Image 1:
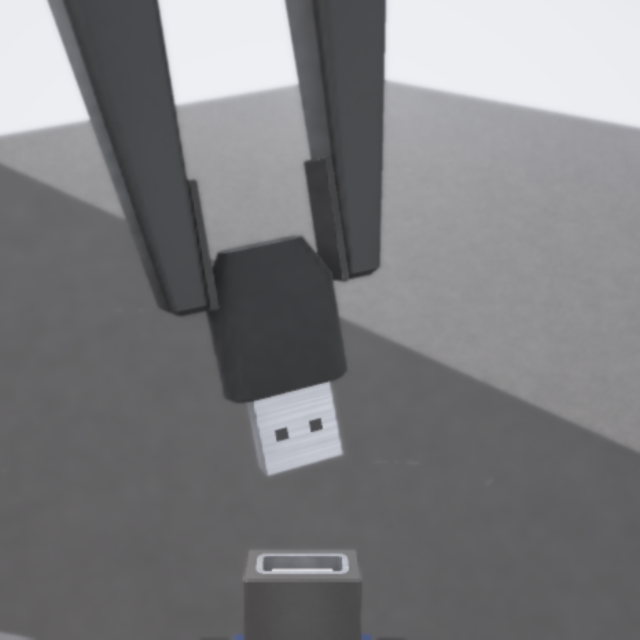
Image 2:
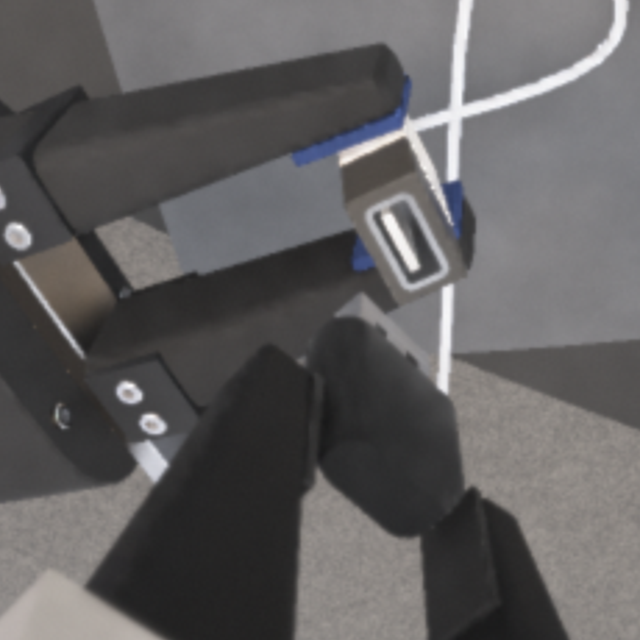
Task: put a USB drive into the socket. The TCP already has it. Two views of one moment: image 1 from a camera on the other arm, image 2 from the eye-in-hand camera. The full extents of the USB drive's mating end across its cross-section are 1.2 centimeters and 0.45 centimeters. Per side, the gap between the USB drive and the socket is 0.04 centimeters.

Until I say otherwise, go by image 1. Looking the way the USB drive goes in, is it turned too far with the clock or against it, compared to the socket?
Against it

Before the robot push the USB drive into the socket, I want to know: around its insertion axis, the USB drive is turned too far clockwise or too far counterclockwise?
Too far counterclockwise

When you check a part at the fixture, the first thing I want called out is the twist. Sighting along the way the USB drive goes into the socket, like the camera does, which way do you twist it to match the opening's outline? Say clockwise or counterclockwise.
clockwise

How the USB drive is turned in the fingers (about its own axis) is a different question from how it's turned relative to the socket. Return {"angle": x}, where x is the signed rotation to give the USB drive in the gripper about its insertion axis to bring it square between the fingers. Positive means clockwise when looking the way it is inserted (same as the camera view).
{"angle": -6}

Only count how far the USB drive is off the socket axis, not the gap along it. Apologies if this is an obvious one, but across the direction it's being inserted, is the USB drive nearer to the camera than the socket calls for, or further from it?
nearer

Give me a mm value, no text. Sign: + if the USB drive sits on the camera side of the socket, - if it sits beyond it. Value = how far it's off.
5.4

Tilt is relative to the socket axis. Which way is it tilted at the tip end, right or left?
right

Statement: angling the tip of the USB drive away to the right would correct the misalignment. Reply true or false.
false
